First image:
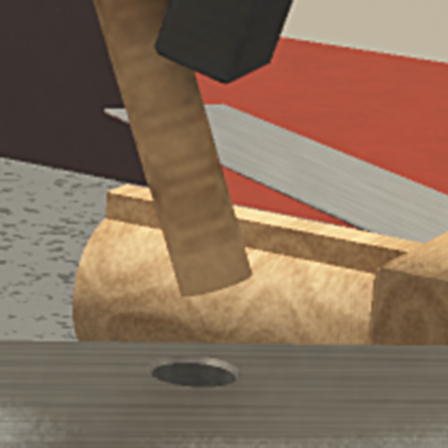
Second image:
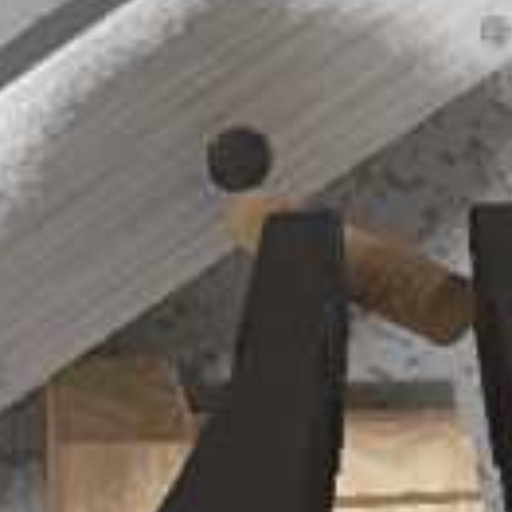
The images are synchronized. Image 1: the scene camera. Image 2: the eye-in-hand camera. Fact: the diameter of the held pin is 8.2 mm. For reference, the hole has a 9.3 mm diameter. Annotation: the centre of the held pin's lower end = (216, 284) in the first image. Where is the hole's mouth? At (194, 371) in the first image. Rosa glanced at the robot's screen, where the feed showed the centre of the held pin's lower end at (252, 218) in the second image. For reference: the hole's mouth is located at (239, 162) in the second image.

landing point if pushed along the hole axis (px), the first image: (211, 358)
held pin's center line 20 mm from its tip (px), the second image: (340, 259)
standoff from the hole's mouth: 8.6 mm

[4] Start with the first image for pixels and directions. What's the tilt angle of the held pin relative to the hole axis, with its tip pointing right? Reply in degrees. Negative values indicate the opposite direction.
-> 20

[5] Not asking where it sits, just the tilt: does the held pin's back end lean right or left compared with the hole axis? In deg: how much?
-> 20° left

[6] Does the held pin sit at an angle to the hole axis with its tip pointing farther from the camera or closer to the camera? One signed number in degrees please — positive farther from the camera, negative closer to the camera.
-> -6
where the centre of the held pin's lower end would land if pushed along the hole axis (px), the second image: (240, 198)
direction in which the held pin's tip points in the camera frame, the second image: [-0.64, -0.23, 0.73]

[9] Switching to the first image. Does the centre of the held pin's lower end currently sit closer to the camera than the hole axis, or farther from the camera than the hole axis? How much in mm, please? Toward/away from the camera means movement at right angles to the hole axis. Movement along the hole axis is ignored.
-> 4.7 mm farther

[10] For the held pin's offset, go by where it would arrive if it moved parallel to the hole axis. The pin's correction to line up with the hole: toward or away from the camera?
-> Toward
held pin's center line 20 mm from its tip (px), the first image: (164, 107)
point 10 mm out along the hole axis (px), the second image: (253, 184)
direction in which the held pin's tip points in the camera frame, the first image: [0.28, 0.93, 0.25]
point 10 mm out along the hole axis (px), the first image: (200, 282)
